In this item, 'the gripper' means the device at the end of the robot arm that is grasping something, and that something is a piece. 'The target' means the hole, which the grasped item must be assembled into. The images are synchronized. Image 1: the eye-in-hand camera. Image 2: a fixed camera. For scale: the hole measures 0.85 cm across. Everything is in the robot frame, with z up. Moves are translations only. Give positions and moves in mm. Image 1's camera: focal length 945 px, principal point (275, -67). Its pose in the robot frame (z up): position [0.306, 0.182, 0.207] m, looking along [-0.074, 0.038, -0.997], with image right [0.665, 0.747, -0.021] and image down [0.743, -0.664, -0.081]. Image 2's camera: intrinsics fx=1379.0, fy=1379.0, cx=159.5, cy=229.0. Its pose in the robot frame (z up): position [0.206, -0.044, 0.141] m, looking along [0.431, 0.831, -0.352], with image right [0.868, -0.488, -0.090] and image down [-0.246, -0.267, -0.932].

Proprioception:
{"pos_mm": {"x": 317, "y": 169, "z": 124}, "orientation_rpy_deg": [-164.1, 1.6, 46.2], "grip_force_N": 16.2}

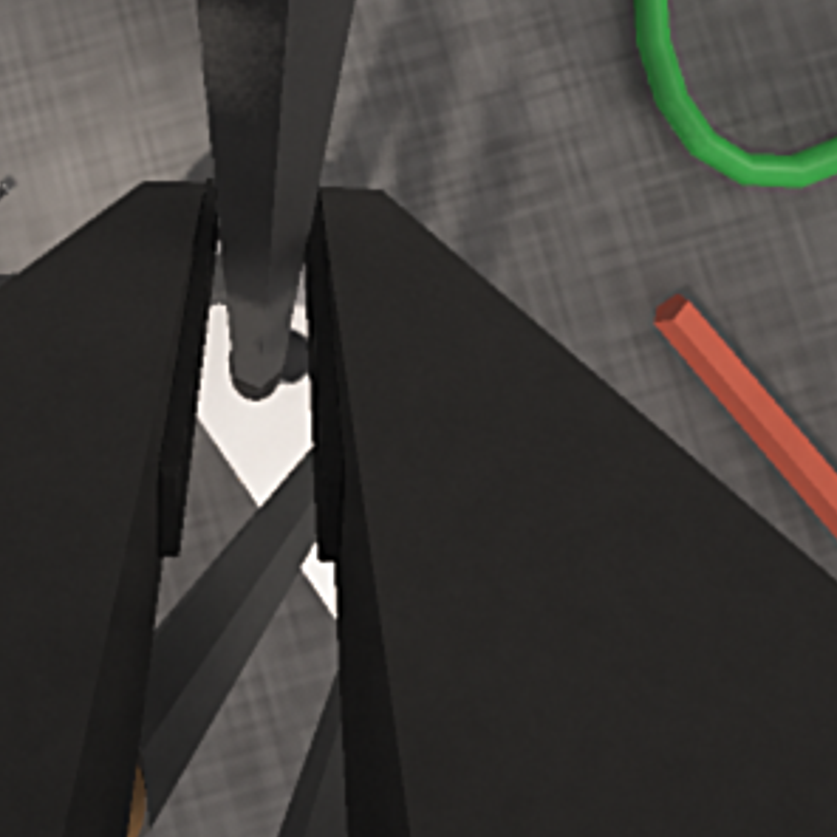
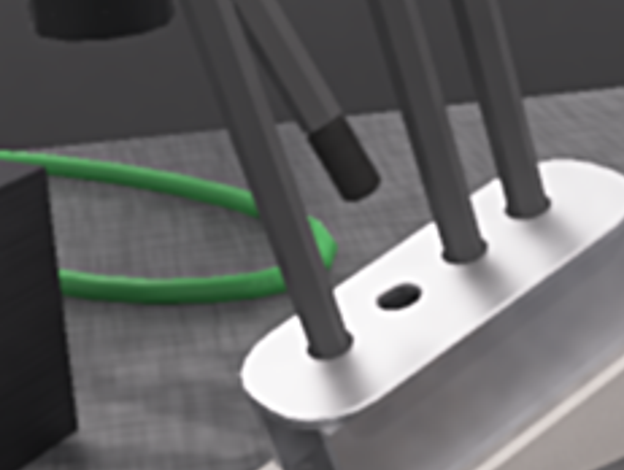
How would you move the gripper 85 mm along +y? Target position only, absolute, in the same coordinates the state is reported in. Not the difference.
{"x": 317, "y": 254, "z": 124}
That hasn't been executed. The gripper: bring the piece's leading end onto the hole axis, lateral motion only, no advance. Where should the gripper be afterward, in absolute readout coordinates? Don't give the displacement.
{"x": 317, "y": 169, "z": 124}
